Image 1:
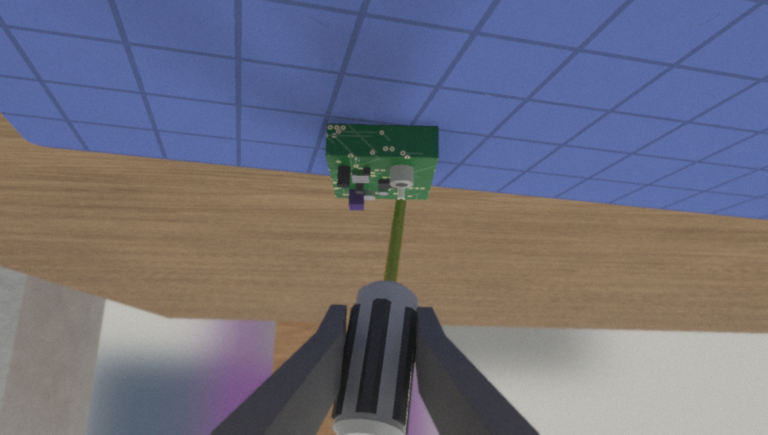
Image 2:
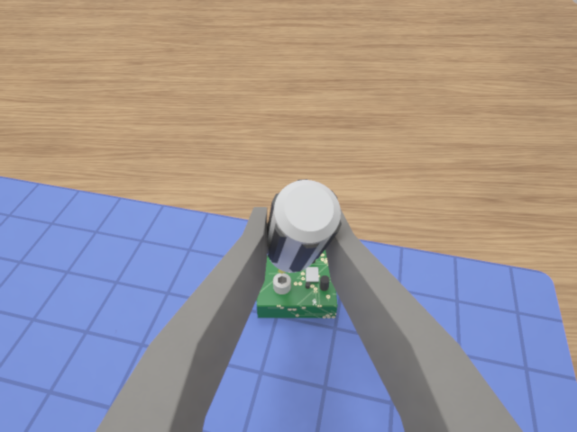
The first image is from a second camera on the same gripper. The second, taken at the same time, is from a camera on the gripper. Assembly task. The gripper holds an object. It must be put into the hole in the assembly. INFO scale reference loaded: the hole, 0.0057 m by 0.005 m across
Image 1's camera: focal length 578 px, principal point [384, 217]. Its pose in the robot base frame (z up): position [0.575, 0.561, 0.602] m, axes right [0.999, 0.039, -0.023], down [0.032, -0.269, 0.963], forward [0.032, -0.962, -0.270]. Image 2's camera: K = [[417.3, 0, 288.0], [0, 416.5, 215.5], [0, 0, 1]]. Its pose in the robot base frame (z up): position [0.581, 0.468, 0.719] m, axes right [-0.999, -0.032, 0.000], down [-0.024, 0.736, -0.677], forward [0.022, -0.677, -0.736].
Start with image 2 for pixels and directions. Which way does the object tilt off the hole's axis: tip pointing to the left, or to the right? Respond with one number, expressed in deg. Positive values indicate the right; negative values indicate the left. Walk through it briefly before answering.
Tip at [281, 269]
50 mm back along its center line: [292, 245]
If it were straight, that would be at [280, 206]
The difference has a component of 10.8 px to the right
At about 2.25 px/mm, that's 10.8 / 2.25 = 4.8 mm
Its rear end leans asin(4.8 / 50) = 6° that way, so its tip points to the left
Answer: -6
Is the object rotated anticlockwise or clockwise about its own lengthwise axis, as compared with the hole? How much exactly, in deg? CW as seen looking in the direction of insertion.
Hard to tell from this view: somewhere between 11° clockwise and 20° anticlockwise. I'd look again from closer, or from another side.
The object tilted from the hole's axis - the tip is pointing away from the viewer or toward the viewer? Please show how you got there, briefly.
Tip at [281, 269]
50 mm back along its center line: [292, 245]
If it were straight, that would be at [280, 206]
The difference has a component of 33.2 px toward the viewer
At about 1.69 px/mm, that's 33.2 / 1.69 = 19.6 mm
Its rear end leans asin(19.6 / 50) = 23° that way, so its tip points away from the viewer
Answer: Away
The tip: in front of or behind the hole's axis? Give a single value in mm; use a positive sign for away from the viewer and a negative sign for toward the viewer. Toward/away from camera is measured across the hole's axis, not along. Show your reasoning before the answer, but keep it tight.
Image 2: tip at [281, 269], hole at [281, 280]
Image 1: tip at [401, 201], hole at [401, 185]
Let g be the gap along the axis, d the offset away from image 2's camera, and s the offset to the right in image 2
s ≈ 0.1 mm
In image 2 it looks 5.5 mm out along the axis: 0.56 g + 0.83 d = 5.5
In image 1 it looks 6.9 mm out along the axis: 0.95 g + 0.32 d = 6.9
Solving: g = 6.5 mm, d = 2.2 mm
Answer: 2.2
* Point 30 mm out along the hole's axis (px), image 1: [400, 257]
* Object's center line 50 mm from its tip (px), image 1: [386, 308]
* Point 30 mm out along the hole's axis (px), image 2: [281, 246]
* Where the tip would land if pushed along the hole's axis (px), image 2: [282, 276]
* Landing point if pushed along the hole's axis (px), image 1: [401, 186]
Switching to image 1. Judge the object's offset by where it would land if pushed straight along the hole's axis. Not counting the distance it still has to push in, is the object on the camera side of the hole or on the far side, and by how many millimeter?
On the far side, 2.3 mm.
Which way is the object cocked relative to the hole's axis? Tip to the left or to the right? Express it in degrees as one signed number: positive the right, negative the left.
5
